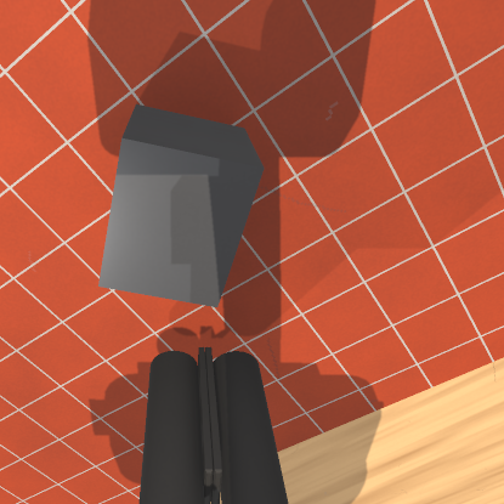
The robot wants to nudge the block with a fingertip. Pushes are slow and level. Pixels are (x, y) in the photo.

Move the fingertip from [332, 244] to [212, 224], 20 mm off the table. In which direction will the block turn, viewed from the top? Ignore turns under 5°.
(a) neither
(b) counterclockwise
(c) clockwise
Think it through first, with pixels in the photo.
In the photo, it goes mostly left.
The center of mass is at [175, 202]. Projected to the push's height, it's at [175, 217].
The push's line passes through the center of mass.
Pushing left, through the center of mass, slides it with almost no turn.
Answer: a
